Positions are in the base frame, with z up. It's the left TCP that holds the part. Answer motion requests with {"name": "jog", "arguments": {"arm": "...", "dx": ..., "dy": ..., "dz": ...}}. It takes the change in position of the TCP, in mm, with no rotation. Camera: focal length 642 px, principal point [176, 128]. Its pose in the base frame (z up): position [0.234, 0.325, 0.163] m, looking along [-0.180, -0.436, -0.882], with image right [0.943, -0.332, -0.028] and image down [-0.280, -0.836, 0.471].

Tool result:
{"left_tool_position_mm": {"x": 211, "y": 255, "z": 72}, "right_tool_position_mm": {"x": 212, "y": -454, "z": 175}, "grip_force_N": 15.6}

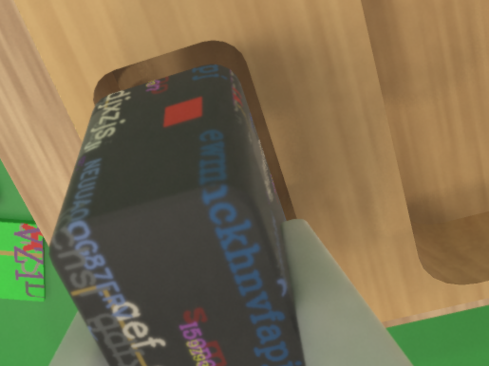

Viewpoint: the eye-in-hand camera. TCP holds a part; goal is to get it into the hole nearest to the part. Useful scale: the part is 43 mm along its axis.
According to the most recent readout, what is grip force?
15.6 N
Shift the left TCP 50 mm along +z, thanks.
{"name": "jog", "arguments": {"arm": "left", "dx": 0, "dy": 0, "dz": 50}}
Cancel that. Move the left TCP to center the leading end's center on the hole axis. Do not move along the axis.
{"name": "jog", "arguments": {"arm": "left", "dx": 0, "dy": 0, "dz": 0}}
